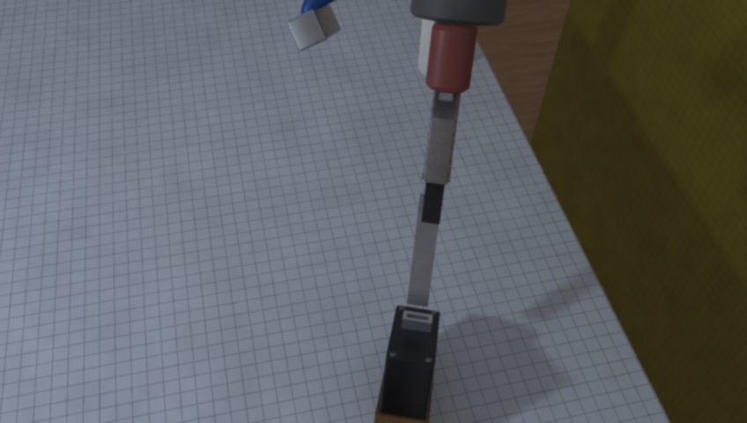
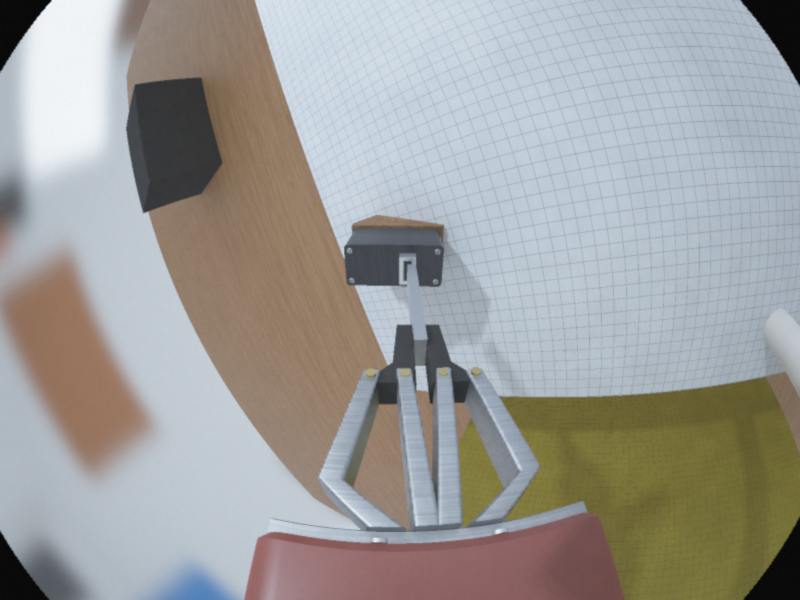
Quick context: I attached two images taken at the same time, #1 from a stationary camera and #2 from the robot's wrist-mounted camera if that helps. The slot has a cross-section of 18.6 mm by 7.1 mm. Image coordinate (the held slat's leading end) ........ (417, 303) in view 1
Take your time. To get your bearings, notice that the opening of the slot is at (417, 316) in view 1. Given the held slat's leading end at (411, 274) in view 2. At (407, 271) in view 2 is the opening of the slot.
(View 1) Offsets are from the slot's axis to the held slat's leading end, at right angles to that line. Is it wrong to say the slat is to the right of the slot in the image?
Yes
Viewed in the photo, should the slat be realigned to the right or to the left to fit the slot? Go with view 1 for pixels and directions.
Right
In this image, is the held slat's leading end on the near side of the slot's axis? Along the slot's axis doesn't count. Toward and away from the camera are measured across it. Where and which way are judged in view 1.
No
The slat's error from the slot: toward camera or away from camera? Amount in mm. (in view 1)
Away from camera, 3.0 mm.
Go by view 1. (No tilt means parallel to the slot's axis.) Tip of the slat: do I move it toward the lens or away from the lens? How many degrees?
Away from the lens, 2°
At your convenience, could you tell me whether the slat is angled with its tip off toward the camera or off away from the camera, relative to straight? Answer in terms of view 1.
Toward
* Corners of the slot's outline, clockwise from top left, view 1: (407, 312), (428, 315), (428, 320), (406, 316)
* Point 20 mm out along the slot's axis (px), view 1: (420, 296)
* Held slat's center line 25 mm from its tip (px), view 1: (420, 277)
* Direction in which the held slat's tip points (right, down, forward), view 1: [-0.09, 0.93, 0.35]
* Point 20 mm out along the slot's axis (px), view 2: (407, 281)
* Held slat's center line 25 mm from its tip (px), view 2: (412, 288)
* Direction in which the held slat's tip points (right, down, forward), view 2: [0.00, -0.49, 0.87]
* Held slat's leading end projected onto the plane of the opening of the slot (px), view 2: (411, 269)
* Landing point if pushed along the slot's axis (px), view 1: (416, 314)
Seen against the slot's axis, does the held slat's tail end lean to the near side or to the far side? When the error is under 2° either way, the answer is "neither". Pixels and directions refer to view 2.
neither
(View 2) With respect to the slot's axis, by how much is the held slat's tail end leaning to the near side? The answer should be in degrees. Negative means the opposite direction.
+1
